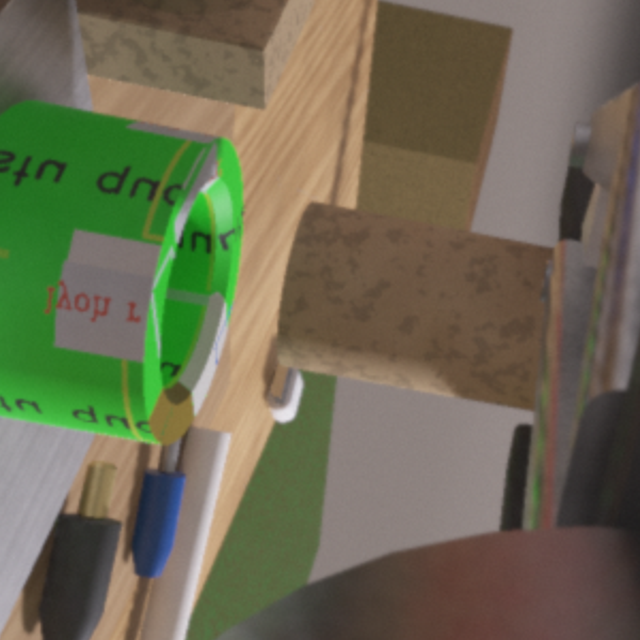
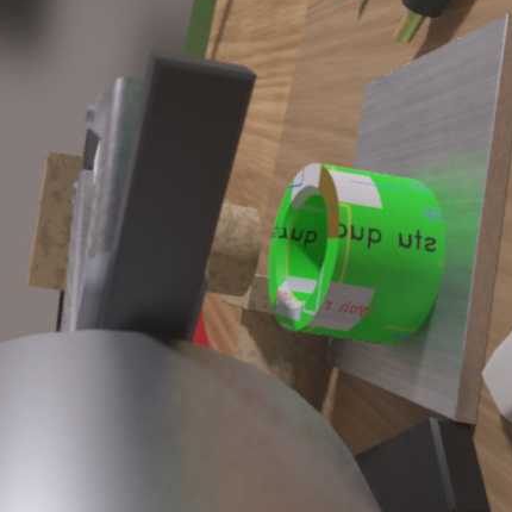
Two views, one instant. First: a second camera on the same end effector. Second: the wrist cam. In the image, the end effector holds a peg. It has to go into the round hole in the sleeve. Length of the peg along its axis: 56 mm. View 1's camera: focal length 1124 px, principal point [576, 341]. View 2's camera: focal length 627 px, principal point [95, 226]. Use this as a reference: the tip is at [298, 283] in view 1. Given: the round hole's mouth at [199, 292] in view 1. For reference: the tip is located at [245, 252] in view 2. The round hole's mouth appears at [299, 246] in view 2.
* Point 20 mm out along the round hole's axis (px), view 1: [336, 317]
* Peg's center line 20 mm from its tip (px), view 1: [434, 309]
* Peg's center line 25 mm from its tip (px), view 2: [154, 238]
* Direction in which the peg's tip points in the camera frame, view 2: [0.99, 0.15, 0.06]
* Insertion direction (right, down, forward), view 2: [0.99, 0.15, 0.06]
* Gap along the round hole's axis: 14.0 mm
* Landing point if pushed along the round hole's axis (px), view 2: [295, 260]
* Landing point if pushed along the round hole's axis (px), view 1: [201, 265]
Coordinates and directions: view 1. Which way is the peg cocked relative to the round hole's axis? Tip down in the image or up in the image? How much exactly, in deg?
0°
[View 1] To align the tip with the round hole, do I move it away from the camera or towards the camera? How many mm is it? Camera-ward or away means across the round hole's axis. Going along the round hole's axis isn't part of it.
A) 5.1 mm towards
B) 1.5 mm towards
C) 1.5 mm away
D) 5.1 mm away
C
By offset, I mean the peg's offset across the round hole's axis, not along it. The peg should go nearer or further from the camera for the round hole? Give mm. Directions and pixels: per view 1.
Further, 1.5 mm.
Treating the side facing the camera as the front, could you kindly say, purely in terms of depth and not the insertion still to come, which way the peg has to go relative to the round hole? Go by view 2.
Toward the front
